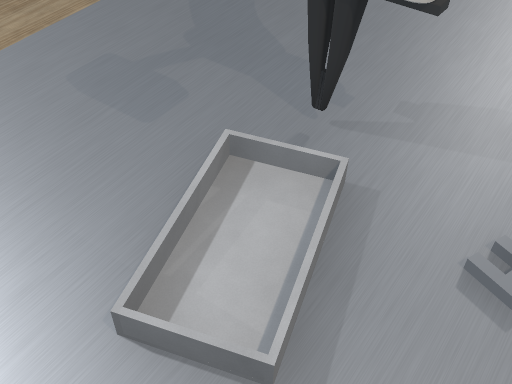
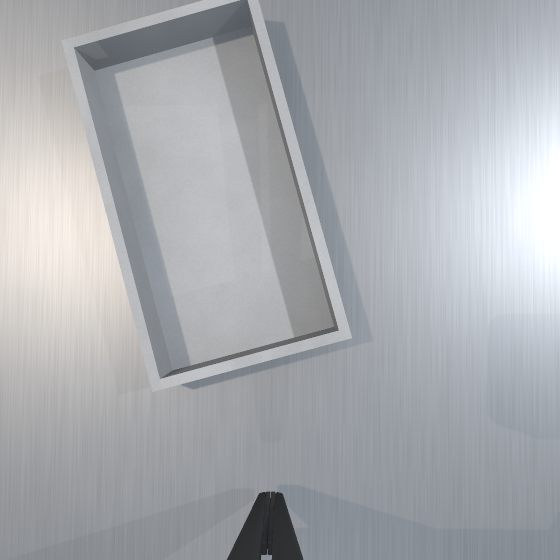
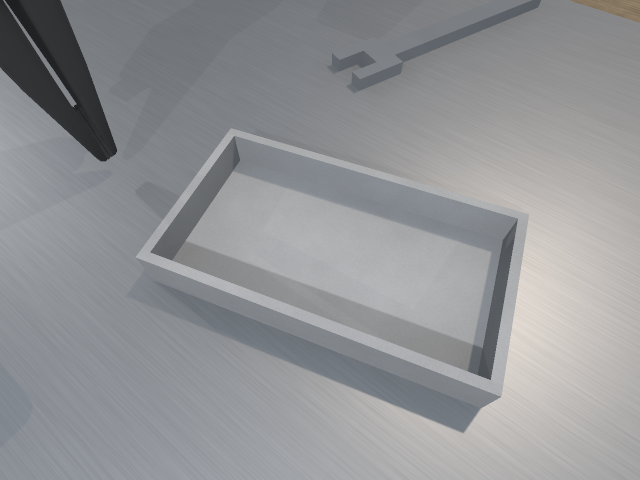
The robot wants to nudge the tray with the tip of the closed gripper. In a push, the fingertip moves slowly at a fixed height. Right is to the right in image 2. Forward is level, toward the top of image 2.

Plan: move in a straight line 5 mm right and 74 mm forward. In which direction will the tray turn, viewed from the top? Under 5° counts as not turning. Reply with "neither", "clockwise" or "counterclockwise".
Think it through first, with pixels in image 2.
The push goes from (271, 496) to (283, 307).
In image 2, it goes mostly up.
The center of mass is at (210, 194).
The push's line passes right of the center of mass.
Pushing up, right of the center of mass, turns it counterclockwise.
Answer: counterclockwise
